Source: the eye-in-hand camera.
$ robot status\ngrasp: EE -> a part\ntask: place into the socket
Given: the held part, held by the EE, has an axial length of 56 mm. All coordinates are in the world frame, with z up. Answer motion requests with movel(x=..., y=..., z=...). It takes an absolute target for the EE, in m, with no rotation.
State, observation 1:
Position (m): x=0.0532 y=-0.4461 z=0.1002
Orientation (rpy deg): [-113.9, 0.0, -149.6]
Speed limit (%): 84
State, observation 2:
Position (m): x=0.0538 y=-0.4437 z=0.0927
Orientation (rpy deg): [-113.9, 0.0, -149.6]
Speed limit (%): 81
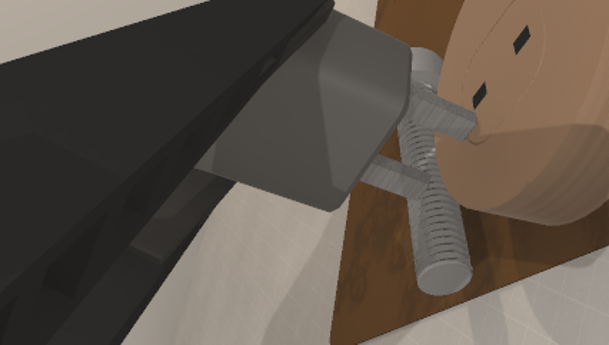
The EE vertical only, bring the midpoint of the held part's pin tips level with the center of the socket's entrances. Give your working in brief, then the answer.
Now at x=0.0538 y=-0.4437 z=0.0927
Move by x=0.0000 y=0.0000 z=-0.0113
x: 0.0538 + 0.0000 = 0.0538
y: -0.4437 + 0.0000 = -0.4437
z: 0.0927 - 0.0113 = 0.0814
Answer: movel(x=0.0538, y=-0.4437, z=0.0814)

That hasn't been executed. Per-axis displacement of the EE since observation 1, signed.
x=0.0006 y=0.0024 z=-0.0075

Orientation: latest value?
[-113.9, 0.0, -149.6]

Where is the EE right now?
x=0.0538 y=-0.4437 z=0.0927

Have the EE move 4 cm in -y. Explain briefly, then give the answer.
Now at x=0.0538 y=-0.4437 z=0.0927
Move by x=0.0000 y=-0.0400 z=0.0000
x: 0.0538 + 0.0000 = 0.0538
y: -0.4437 - 0.0400 = -0.4837
z: 0.0927 + 0.0000 = 0.0927
Answer: movel(x=0.0538, y=-0.4837, z=0.0927)
